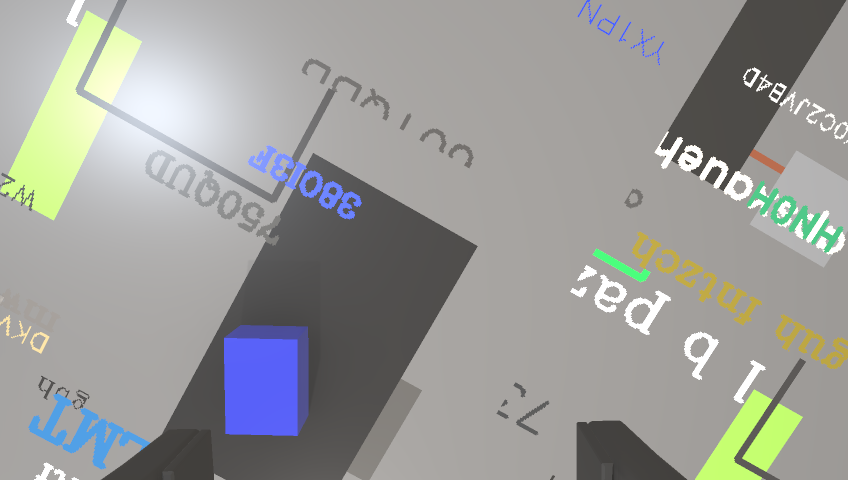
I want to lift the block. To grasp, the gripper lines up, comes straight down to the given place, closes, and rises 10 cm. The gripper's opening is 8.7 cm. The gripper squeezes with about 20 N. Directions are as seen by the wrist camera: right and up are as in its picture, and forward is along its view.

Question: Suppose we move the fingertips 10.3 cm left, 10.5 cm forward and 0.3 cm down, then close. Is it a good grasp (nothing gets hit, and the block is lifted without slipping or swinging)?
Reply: No

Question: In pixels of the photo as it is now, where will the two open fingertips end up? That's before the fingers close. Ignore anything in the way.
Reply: (69, 377) and (269, 372)

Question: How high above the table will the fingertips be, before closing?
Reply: 1.1 cm
